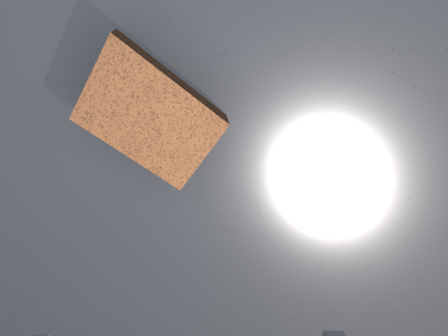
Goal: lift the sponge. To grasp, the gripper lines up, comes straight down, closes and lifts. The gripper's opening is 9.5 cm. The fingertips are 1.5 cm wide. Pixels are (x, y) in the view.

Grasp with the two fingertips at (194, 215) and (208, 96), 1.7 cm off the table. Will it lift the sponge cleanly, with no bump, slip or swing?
No.
